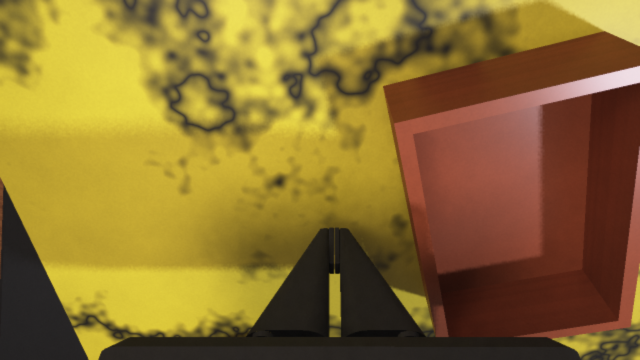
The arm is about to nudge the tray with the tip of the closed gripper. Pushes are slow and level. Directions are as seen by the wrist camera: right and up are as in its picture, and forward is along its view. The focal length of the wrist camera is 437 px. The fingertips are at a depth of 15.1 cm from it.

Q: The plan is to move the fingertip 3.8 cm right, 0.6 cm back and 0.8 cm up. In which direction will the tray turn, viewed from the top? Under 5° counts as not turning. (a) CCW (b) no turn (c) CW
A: b

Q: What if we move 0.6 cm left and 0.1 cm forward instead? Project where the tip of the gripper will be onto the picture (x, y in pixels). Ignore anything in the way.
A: (317, 232)

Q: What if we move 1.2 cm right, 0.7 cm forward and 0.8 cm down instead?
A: (365, 253)
